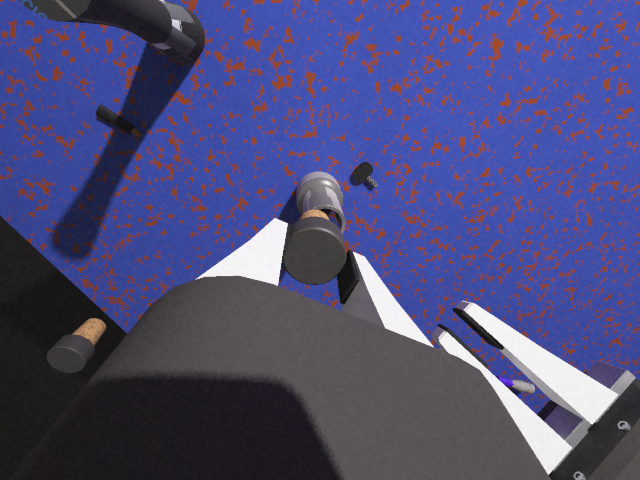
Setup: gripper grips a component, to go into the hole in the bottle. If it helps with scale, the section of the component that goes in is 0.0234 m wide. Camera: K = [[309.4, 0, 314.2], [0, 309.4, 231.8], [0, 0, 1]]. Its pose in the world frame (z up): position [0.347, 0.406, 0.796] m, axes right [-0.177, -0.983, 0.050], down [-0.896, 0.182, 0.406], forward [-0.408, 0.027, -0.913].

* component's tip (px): (314, 224)
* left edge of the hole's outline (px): (307, 228)
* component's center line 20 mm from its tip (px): (314, 236)
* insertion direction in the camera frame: [-0.05, -0.41, 0.91]
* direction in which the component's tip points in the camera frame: [0.00, -0.38, 0.92]
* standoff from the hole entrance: 10 mm
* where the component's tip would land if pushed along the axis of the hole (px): (313, 218)
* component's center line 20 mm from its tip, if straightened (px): (315, 237)
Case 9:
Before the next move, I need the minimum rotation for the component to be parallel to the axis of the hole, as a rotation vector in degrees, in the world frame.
[3, -2, 0]
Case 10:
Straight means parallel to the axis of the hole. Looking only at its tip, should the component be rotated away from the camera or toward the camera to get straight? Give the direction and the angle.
Toward the camera, 2.0°
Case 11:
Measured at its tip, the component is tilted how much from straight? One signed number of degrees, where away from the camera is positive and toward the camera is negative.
+2.0°
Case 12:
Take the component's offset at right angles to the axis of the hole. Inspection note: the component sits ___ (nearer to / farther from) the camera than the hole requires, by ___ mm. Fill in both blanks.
Nearer to, 6 mm
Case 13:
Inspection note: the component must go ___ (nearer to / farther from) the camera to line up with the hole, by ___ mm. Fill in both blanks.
Farther from, 6 mm
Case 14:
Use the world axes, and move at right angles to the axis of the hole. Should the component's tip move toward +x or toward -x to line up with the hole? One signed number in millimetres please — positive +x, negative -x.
-6
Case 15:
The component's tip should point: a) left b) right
a
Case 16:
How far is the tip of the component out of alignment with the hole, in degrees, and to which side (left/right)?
2.6 degrees, right
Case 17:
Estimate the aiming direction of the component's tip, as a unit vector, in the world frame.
[-0.03, -0.04, -1.00]
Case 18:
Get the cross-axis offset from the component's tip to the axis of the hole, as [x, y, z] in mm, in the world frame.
[-6.1, -6.7, 0.0]
